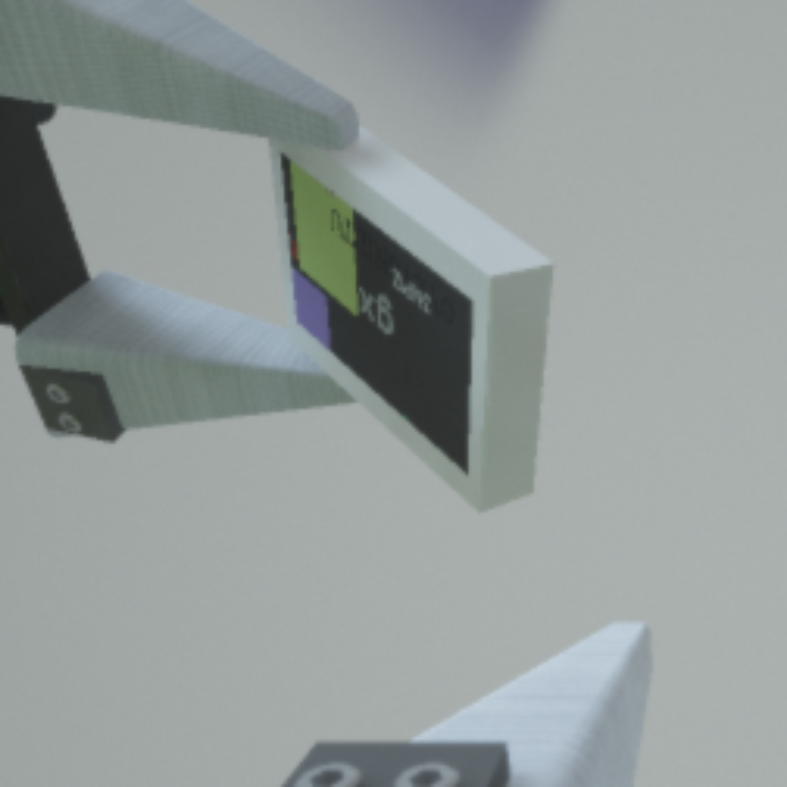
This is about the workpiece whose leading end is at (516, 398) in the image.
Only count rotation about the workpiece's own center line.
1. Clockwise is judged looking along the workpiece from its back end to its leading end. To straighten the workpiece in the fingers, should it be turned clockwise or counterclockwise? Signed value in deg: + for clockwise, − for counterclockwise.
5
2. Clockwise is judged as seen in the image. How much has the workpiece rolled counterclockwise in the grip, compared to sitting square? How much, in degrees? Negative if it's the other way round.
-5
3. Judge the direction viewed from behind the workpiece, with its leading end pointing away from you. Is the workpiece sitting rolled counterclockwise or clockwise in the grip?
counterclockwise
